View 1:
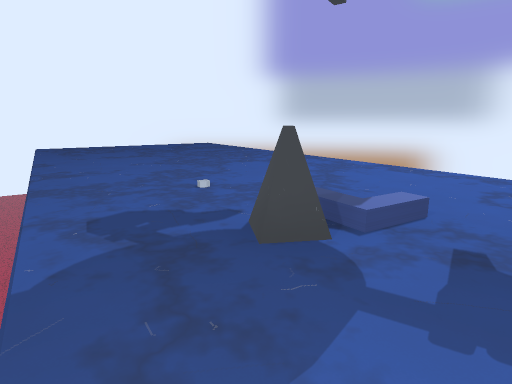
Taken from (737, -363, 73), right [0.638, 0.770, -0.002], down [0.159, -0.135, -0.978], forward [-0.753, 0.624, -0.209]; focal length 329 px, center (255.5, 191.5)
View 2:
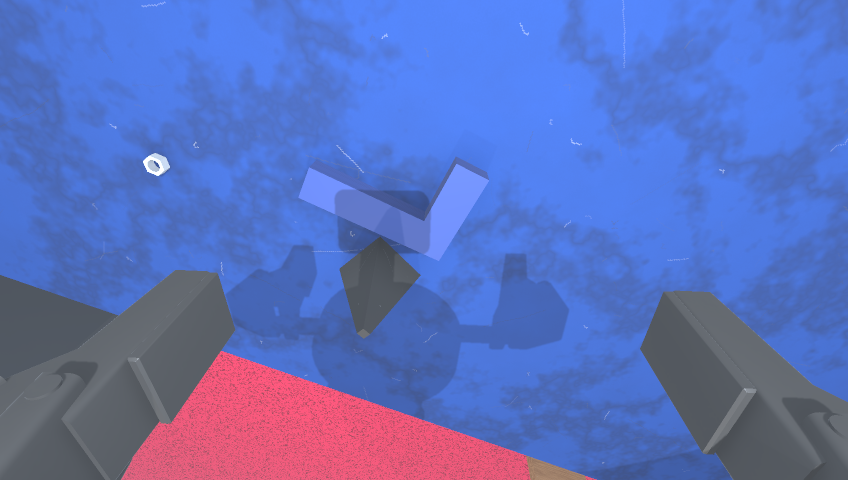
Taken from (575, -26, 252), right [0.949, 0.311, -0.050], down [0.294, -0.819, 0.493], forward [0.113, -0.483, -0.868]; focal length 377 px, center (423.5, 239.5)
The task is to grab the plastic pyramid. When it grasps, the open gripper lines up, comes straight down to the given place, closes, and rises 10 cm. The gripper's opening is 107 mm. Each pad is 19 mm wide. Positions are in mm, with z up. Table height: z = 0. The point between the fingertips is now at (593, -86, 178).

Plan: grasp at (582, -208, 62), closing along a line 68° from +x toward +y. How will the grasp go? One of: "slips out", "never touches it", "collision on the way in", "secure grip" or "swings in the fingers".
secure grip
